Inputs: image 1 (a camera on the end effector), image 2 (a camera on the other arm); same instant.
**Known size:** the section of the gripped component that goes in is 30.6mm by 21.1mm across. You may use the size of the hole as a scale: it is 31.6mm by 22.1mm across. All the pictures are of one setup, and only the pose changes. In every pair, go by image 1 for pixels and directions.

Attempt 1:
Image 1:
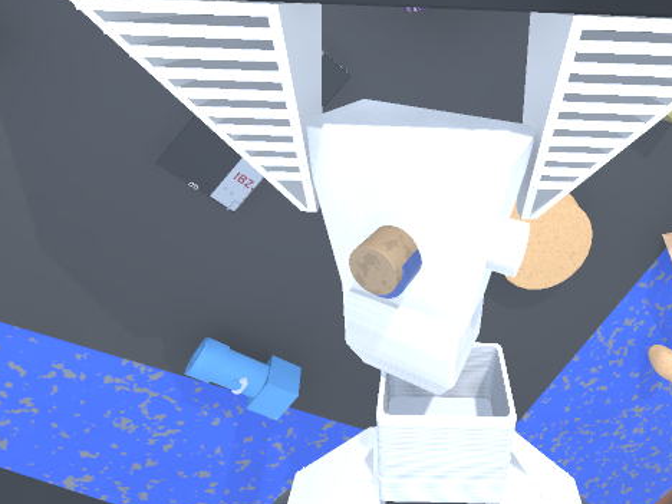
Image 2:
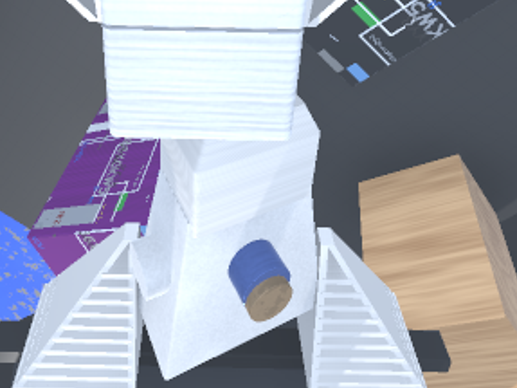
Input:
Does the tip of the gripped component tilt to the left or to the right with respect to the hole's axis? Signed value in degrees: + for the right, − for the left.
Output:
-1
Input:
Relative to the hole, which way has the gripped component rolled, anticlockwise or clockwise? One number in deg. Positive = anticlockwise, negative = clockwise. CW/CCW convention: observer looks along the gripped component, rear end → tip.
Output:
-25
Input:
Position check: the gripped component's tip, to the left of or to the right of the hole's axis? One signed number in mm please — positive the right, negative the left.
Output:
-8.7
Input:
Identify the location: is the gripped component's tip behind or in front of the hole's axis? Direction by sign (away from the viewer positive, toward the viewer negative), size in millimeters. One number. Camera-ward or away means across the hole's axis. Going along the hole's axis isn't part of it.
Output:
+4.2
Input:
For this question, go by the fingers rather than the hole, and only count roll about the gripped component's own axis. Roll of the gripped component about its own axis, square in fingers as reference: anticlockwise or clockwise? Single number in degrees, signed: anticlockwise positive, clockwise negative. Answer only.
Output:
-25
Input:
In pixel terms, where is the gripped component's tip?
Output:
[413, 355]
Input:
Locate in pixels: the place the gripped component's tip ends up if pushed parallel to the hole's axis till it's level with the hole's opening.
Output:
[413, 362]

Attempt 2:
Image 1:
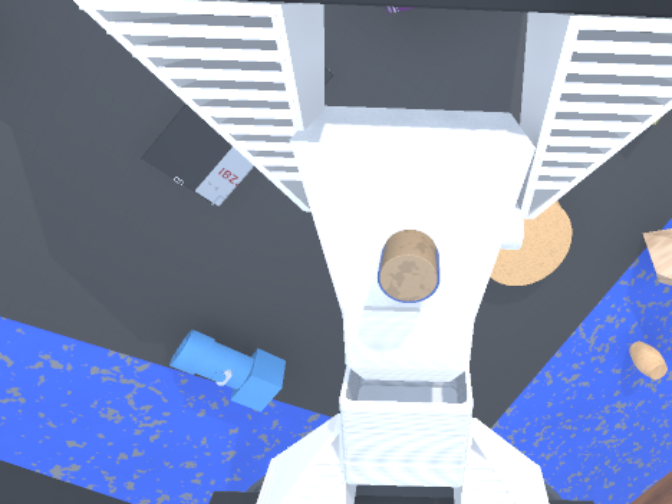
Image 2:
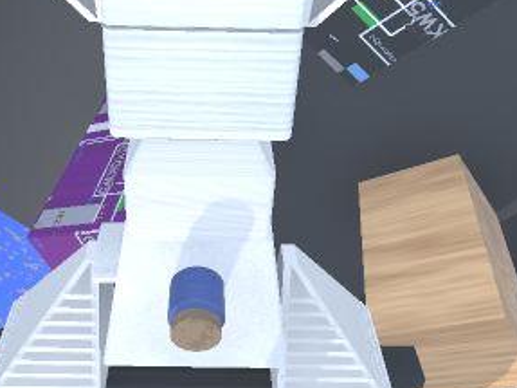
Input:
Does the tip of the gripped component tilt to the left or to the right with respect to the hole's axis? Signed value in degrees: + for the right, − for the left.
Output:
0
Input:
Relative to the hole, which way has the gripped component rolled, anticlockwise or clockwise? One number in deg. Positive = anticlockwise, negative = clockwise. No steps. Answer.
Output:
0
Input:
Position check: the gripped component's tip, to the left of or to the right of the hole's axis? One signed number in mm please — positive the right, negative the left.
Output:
0.0
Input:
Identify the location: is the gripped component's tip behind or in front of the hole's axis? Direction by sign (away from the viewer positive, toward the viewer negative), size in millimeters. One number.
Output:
0.0
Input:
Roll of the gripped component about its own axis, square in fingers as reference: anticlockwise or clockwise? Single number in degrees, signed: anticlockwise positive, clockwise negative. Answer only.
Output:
0
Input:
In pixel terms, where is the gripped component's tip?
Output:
[408, 355]
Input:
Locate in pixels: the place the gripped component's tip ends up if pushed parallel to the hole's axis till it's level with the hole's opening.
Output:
[408, 365]

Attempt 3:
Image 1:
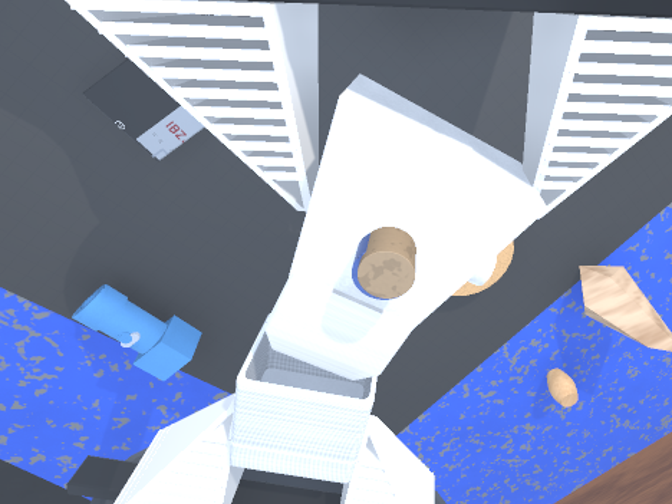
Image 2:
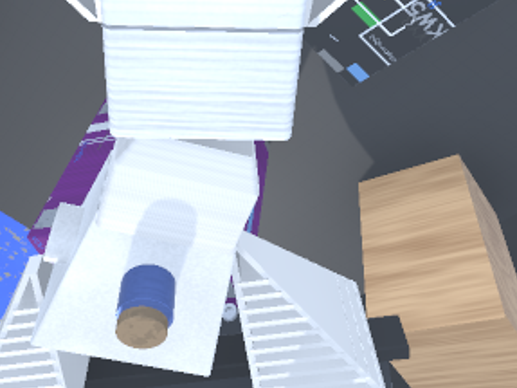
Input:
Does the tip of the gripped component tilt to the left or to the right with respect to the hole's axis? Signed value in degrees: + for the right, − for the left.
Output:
-15
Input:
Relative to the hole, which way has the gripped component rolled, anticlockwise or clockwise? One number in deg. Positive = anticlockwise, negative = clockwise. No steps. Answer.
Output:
0
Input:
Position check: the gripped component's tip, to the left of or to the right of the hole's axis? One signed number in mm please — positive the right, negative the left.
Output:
+0.4
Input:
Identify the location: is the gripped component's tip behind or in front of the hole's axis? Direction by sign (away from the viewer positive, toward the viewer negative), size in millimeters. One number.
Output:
0.0
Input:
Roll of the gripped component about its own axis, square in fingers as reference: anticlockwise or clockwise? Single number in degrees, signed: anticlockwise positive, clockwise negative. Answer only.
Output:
0
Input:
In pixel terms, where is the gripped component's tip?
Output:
[321, 340]
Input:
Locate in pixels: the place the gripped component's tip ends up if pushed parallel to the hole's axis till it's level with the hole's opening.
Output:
[318, 354]
